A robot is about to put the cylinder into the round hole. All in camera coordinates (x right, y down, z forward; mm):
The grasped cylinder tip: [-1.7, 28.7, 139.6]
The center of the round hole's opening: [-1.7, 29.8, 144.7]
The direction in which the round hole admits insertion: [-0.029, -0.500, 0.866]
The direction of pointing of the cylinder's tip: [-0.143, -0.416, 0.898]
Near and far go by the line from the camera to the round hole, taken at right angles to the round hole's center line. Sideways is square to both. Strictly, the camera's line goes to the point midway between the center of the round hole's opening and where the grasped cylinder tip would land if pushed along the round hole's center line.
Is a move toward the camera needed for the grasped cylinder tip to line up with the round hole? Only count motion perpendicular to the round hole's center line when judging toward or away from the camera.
no

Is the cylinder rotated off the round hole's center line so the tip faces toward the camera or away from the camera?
away

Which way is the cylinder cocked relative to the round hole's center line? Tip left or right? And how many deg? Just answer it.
left, 7°
